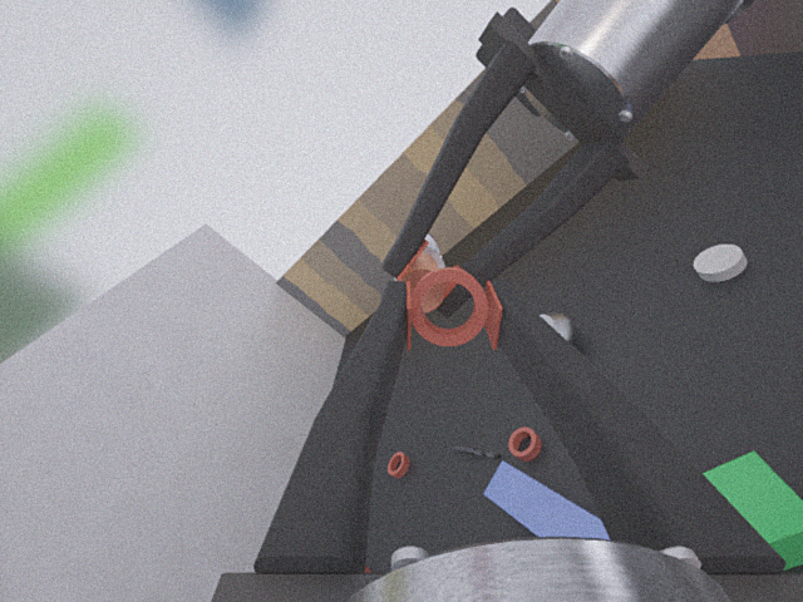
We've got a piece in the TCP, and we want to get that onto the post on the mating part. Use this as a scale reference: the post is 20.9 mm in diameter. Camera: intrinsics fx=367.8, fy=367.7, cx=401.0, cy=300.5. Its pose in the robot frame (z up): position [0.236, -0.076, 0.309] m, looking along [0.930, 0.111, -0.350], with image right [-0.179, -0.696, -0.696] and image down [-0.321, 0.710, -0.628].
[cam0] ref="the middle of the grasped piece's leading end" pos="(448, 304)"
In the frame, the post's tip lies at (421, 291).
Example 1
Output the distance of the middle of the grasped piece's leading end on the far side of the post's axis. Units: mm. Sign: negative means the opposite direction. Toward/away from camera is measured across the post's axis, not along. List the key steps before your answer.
Leading end at (448, 304), post at (421, 291)
Gap along the axis ≈ 12.8 mm
Pushed straight on, it lands at (444, 294)
Its miss has a component of 7.7 px to the far side
Scale that way ≈ 2.09 px/mm
Offset = 7.7 / 2.09 = 3.7 mm
=> 3.7

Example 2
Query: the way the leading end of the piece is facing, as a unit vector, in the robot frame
[0.94, -0.10, -0.33]

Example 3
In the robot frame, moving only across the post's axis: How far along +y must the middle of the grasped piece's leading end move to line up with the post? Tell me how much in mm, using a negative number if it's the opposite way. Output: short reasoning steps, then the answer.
Move right ≈ -9.7 mm, along [-0.18, -0.85, -0.50]
Move to the far side ≈ -3.7 mm, along [-0.03, 0.51, -0.86]
y: -9.7 × -0.85 + -3.7 × 0.51 = 6.4 mm
=> 6.4

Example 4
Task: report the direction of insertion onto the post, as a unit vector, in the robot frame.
[0.98, -0.14, -0.12]

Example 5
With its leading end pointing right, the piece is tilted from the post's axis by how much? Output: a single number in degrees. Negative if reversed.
4

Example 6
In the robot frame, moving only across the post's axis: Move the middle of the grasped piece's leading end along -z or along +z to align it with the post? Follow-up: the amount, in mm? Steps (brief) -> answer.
Move right ≈ -9.7 mm, along [-0.18, -0.85, -0.50]
Move to the far side ≈ -3.7 mm, along [-0.03, 0.51, -0.86]
z: -9.7 × -0.5 + -3.7 × -0.86 = 8.0 mm
=> 8.0 mm +z

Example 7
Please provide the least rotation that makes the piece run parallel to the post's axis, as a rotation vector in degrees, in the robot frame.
[-2, -12, -2]

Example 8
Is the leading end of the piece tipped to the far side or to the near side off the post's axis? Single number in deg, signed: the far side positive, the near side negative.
12
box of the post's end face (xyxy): [398, 269, 445, 312]
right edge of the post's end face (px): (444, 286)
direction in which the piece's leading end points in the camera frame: [0.13, -0.17, 0.98]
